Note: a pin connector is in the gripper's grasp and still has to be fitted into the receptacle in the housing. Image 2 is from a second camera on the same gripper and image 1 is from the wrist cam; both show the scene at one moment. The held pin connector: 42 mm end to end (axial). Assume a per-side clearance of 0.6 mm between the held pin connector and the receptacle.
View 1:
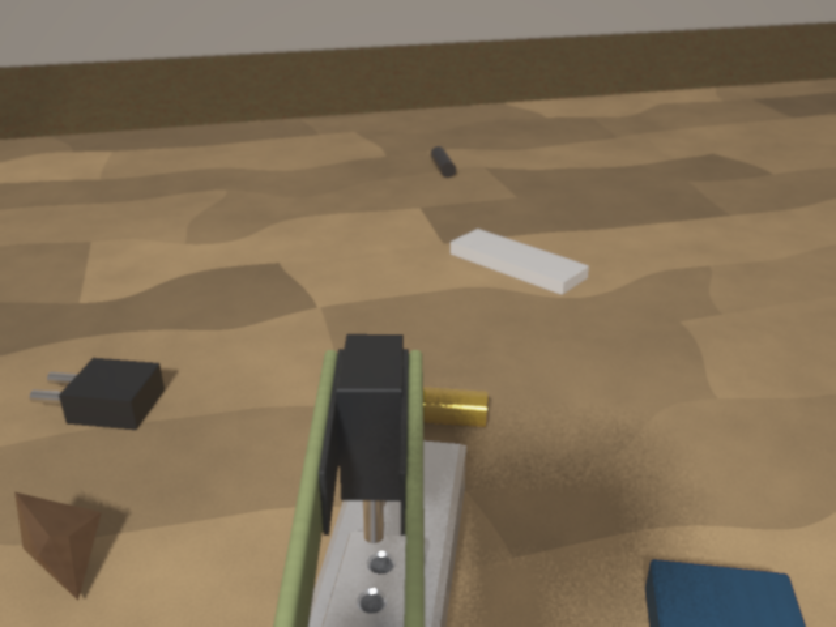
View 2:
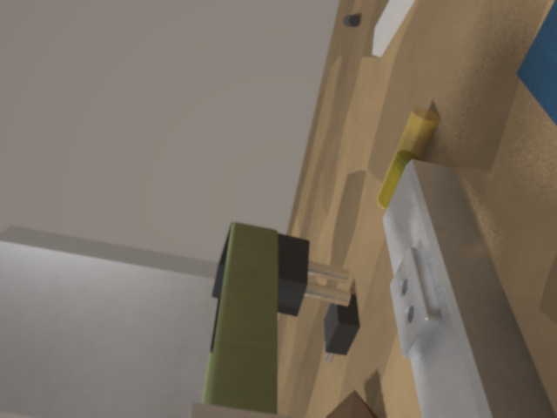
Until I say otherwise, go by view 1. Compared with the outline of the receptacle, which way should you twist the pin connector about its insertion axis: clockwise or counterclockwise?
Twist it clockwise.
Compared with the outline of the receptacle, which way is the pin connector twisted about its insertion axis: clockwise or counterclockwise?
It's twisted counterclockwise.
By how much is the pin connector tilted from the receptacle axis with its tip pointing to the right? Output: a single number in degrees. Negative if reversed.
-1
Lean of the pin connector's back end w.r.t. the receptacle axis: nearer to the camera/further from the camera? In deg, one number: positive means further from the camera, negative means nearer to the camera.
5
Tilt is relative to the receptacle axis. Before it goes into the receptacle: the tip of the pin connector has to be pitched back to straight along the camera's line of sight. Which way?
Away from the lens
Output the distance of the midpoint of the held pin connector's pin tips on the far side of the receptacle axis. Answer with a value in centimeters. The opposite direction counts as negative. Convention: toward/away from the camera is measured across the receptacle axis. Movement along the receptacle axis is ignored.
0.08
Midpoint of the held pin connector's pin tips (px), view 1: (375, 519)
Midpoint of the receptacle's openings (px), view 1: (376, 581)
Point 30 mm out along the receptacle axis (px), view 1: (373, 488)
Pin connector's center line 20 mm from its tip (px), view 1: (373, 447)
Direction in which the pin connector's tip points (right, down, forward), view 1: [-0.01, 0.91, 0.42]
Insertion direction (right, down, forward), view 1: [0.00, 0.87, 0.50]
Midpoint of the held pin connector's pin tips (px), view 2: (347, 287)
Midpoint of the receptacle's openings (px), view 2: (406, 299)
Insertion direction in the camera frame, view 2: [0.98, 0.19, 0.11]
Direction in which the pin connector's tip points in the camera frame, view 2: [0.97, 0.23, 0.04]
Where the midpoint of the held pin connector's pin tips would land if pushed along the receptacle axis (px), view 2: (405, 297)
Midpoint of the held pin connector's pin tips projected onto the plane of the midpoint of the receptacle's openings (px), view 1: (377, 578)
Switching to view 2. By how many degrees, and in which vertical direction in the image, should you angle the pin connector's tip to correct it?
3° up
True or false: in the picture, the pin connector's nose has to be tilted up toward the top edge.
True
